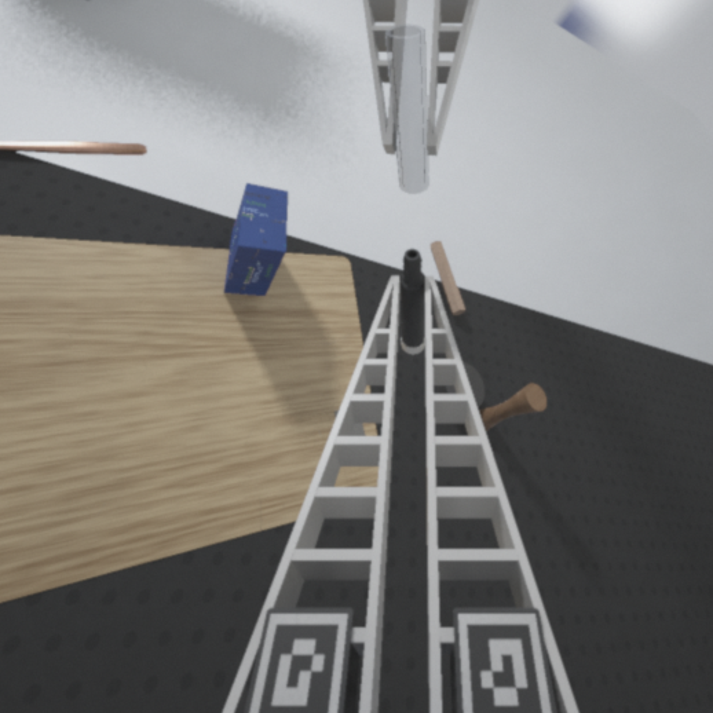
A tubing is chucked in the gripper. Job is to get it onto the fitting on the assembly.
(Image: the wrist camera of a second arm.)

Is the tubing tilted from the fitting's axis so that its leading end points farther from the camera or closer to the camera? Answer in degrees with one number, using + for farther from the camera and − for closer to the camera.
1
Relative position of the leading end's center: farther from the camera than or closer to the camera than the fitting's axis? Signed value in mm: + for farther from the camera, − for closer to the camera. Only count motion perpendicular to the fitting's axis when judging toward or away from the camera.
11.9
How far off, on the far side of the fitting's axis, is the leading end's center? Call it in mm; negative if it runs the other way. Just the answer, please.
11.9
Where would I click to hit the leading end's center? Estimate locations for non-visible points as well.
[414, 184]
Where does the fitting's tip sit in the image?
[412, 254]
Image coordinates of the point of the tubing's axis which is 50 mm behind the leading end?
[406, 43]
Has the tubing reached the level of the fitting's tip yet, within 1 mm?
No
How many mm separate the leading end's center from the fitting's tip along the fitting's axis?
24.2 mm
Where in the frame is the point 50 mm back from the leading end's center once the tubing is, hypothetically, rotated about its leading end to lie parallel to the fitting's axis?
[413, 42]
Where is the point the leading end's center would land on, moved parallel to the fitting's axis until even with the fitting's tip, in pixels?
[414, 232]
